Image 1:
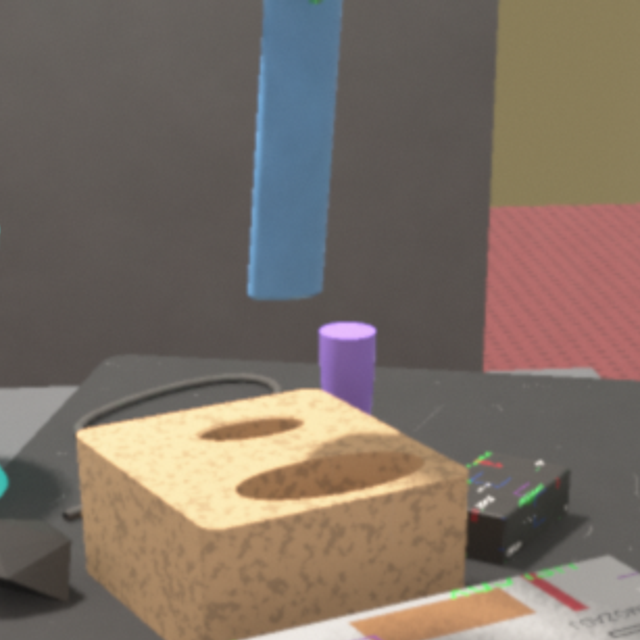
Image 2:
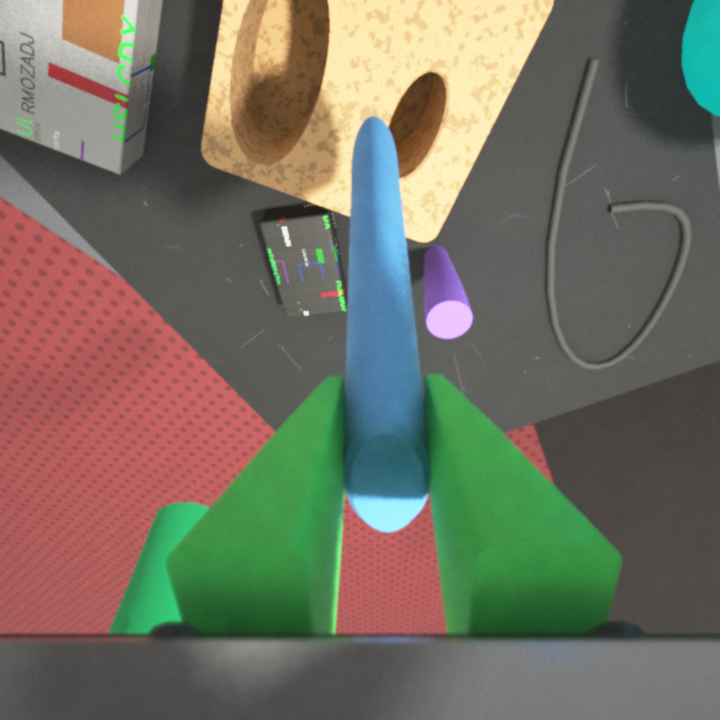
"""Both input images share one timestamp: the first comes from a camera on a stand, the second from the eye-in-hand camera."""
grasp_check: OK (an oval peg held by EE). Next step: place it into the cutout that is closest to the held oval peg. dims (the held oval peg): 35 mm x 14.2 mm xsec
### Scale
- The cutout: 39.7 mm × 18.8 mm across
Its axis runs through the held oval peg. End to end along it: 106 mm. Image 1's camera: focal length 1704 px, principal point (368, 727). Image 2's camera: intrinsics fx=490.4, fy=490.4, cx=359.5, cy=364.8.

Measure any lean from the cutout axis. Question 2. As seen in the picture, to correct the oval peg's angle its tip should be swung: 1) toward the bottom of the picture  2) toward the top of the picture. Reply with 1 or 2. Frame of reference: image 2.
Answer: 1
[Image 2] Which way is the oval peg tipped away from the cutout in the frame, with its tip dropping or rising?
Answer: rising
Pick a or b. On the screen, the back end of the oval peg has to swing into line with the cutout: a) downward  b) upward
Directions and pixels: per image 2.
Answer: b
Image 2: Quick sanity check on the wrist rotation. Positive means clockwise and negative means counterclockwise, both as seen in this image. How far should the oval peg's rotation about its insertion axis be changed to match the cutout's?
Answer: 23°
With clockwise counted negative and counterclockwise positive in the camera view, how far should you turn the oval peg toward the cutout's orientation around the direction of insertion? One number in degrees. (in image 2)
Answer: -23°
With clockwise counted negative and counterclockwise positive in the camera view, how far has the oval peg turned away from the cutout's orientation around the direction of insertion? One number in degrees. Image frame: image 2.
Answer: +23°
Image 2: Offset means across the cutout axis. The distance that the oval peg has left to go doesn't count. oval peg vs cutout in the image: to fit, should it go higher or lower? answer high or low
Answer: high
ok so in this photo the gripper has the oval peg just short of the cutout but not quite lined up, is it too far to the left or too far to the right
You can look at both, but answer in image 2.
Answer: too far to the left
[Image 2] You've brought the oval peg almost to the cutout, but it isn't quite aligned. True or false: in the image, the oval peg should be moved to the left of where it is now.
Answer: False
